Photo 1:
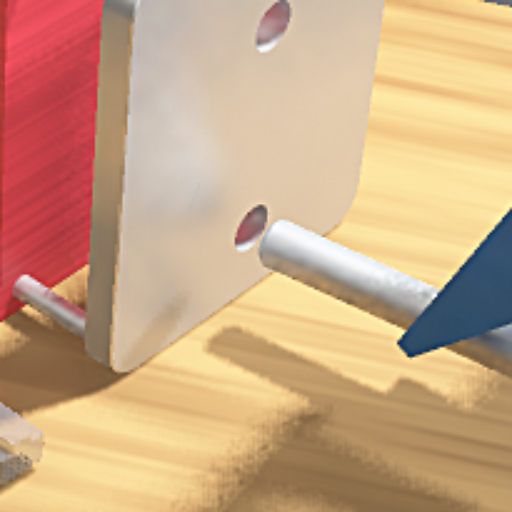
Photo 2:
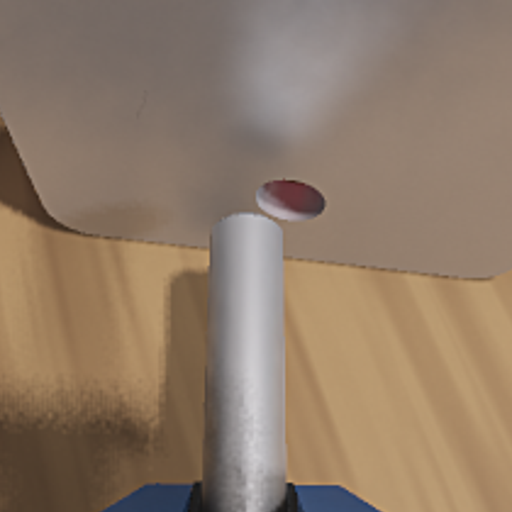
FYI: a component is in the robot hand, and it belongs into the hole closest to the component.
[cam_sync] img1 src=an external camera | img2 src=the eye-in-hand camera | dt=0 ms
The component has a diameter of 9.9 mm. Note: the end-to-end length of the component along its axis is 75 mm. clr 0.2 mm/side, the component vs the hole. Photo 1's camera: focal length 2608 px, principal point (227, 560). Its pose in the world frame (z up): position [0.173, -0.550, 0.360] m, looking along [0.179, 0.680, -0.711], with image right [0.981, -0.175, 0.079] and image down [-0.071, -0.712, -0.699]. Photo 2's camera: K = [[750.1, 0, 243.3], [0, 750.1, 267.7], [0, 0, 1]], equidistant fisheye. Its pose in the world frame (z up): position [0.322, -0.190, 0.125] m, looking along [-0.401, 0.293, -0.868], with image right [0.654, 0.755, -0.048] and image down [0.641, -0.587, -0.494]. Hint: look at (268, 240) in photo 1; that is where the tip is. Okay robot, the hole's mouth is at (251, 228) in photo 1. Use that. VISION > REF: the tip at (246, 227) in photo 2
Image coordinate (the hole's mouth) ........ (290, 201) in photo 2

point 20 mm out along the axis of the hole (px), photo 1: (329, 273)
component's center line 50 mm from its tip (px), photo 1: (491, 341)
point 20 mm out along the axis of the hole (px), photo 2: (270, 323)
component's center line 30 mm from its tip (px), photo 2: (244, 441)
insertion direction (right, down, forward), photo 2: [0.16, -0.86, 0.48]
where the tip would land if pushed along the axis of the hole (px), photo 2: (255, 180)
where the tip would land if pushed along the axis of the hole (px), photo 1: (237, 222)

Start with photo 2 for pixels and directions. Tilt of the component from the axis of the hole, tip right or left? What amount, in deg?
left, 9 deg

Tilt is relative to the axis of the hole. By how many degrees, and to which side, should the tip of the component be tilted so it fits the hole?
9° to the right

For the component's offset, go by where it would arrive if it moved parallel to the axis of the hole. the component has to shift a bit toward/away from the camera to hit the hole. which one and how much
away, 3.7 mm
